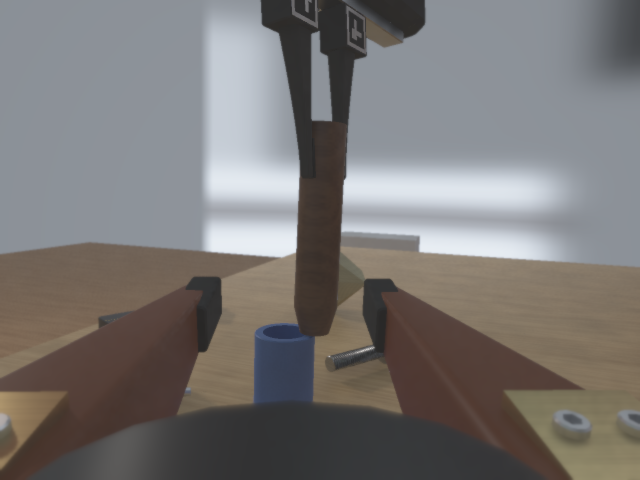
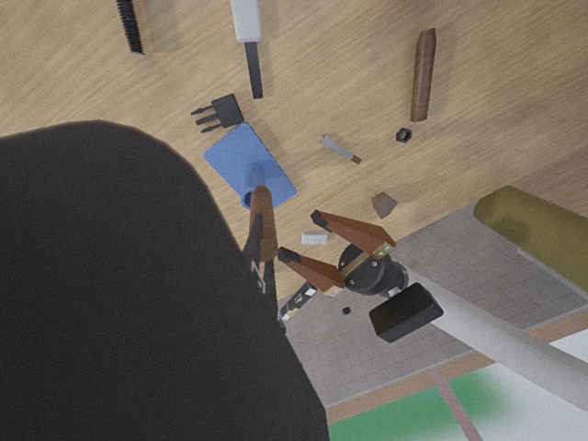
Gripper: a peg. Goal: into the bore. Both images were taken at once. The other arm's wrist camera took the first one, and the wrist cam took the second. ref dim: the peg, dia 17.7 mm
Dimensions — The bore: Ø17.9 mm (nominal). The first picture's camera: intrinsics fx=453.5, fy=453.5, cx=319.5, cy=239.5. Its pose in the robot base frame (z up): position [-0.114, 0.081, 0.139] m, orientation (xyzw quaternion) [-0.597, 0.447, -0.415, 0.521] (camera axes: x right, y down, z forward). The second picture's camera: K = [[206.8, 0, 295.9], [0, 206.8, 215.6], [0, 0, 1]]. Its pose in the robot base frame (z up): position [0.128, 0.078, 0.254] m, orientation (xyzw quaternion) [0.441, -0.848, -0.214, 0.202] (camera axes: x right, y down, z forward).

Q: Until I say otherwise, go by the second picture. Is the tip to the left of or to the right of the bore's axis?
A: Right

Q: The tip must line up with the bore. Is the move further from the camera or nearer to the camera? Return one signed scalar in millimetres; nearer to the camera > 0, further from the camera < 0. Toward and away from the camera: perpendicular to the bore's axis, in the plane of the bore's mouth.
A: -9.7

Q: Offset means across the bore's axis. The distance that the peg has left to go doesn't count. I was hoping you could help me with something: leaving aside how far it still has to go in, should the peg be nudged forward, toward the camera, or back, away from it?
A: back

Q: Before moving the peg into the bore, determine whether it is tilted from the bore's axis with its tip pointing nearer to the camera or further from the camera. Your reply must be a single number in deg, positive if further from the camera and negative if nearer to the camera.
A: 1

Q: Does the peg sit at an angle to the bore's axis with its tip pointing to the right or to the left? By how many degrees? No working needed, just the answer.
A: 0°
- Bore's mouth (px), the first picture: (285, 331)
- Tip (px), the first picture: (314, 331)
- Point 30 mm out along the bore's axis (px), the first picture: (286, 259)
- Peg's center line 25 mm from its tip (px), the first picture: (317, 271)
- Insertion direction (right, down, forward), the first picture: [-0.03, 0.99, 0.11]
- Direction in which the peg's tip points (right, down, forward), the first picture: [-0.05, 0.99, 0.10]
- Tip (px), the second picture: (261, 190)
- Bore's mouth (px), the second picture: (253, 199)
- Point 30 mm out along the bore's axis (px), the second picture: (252, 217)
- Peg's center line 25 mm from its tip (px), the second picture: (261, 203)
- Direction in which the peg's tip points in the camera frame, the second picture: [-0.16, -0.52, 0.84]
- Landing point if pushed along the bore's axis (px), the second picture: (261, 190)
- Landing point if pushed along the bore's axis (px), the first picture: (314, 332)
